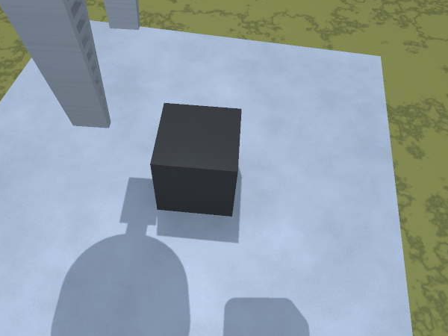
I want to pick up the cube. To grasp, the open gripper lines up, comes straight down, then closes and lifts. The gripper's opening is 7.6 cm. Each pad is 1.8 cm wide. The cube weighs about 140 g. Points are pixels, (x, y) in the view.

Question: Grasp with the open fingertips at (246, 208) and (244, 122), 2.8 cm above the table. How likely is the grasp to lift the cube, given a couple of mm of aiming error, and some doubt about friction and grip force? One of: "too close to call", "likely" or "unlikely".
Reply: too close to call
